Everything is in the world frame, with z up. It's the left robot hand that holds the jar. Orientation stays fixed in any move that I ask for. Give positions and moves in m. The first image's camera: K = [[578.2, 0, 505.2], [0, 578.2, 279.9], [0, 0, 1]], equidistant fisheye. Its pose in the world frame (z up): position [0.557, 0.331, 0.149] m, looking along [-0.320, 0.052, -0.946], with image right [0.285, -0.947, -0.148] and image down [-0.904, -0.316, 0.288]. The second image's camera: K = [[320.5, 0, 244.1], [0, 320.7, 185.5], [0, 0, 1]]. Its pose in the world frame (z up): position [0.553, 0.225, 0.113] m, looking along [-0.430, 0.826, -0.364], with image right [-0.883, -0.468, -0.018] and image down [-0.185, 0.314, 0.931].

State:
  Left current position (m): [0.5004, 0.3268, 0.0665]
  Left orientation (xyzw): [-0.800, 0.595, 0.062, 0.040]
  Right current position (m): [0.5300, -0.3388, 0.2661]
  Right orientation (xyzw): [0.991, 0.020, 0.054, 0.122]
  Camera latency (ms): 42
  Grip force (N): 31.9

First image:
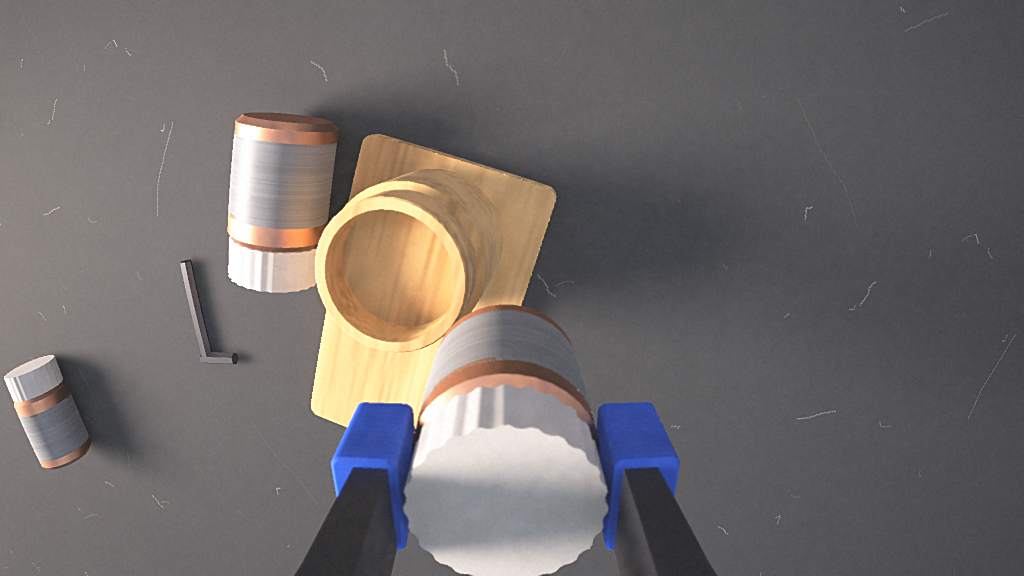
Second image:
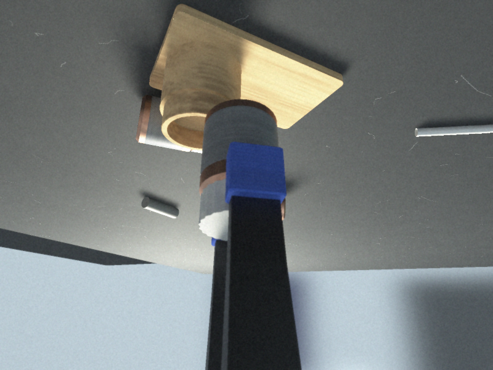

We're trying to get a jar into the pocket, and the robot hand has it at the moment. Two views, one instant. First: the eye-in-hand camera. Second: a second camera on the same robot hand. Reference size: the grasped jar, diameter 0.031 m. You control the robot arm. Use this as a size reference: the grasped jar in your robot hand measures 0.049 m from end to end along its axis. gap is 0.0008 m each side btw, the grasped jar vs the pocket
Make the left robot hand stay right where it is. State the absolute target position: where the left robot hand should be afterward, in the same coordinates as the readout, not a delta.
[0.5004, 0.3268, 0.0665]
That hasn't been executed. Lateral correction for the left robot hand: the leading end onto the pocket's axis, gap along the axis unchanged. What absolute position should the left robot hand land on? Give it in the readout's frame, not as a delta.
[0.5080, 0.3595, 0.0665]
